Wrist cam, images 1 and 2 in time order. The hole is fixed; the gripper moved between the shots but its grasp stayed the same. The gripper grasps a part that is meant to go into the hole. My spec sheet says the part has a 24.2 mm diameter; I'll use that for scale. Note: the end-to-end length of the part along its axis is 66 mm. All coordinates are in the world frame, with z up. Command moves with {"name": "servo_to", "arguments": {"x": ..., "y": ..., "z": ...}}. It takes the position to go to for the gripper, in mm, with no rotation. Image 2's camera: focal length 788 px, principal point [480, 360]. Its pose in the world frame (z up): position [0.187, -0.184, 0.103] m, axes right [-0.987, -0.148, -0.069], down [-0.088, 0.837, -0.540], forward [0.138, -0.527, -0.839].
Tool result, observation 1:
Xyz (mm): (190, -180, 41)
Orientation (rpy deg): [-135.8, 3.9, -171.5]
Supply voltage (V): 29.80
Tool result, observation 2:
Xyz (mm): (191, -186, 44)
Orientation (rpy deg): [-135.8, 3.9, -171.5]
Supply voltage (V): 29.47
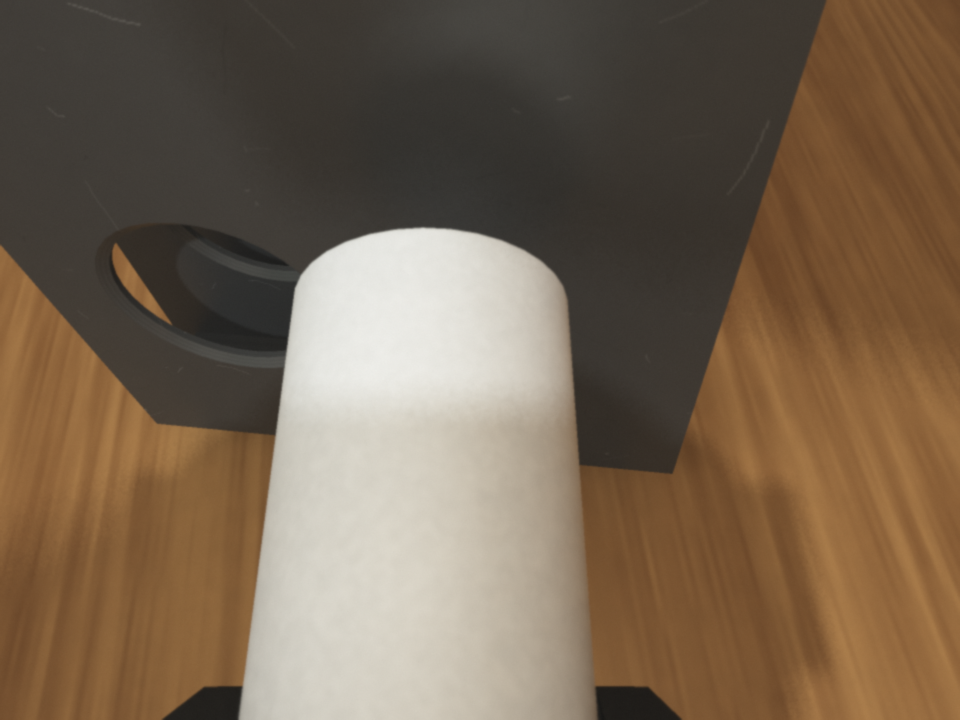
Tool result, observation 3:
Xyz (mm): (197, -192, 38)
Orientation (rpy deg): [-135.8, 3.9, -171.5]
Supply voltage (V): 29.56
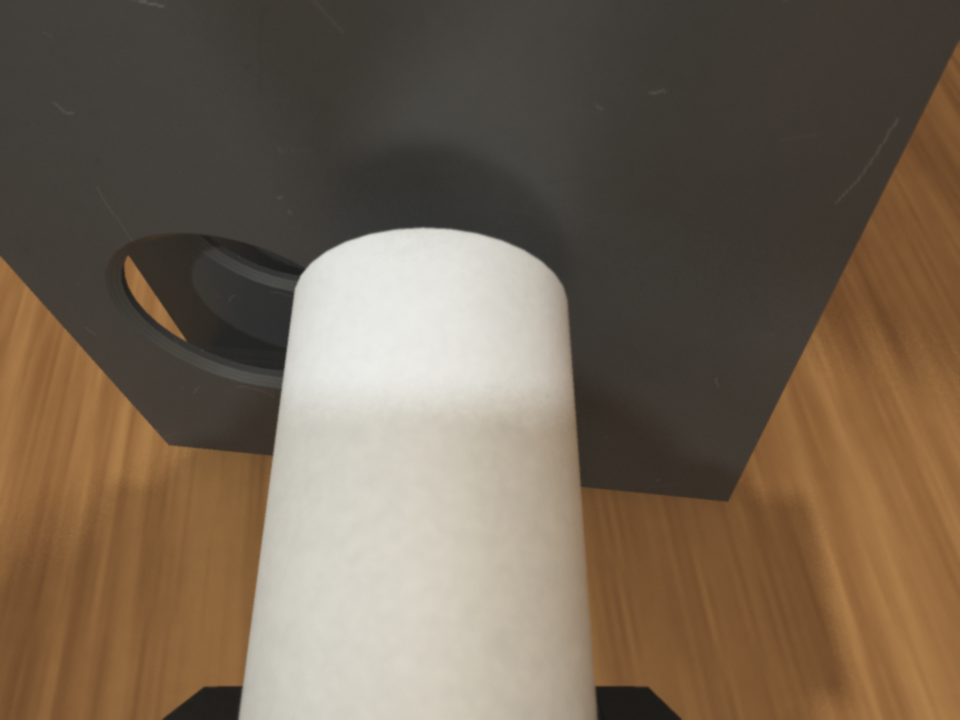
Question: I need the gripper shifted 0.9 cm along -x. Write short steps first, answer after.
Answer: Now at (197, -192, 38)
Move by (-9, 0, 0)
x: 197 - 9 = 188
y: -192 + 0 = -192
z: 38 + 0 = 38
So: {"name": "servo_to", "arguments": {"x": 188, "y": -192, "z": 38}}
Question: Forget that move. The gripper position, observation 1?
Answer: (190, -180, 41)
